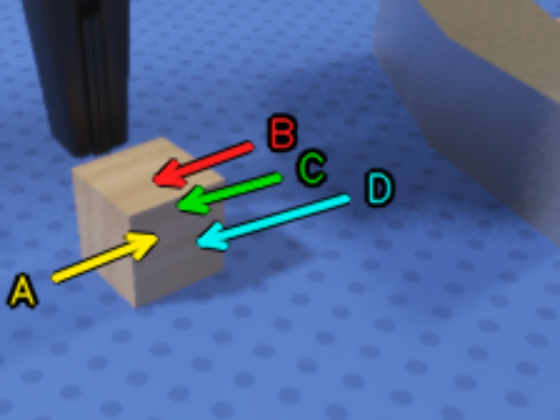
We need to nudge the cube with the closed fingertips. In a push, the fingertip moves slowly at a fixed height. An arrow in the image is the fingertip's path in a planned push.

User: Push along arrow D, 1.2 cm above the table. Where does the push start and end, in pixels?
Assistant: From (346, 198) to (202, 241)

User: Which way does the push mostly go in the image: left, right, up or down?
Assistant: left

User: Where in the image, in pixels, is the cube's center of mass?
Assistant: (149, 220)

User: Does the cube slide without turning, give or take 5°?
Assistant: No.
